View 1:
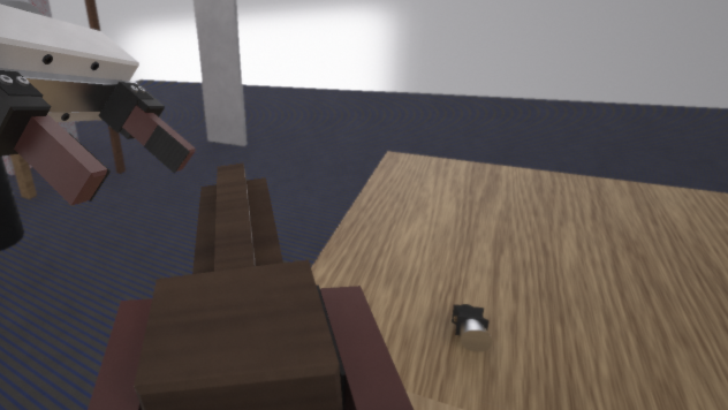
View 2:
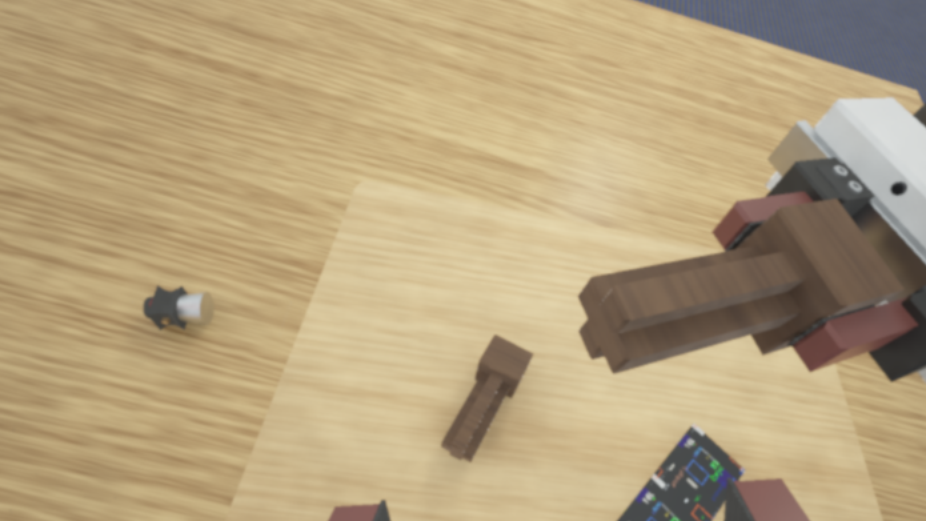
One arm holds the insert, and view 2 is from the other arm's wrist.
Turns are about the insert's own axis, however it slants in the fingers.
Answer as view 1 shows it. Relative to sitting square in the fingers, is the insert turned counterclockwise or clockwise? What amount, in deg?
counterclockwise, 4°
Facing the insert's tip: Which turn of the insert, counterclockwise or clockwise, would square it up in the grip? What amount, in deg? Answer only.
counterclockwise, 4°
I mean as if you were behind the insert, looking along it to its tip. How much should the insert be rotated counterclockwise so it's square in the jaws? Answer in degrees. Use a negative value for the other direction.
-4
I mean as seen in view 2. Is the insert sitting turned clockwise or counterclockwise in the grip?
clockwise
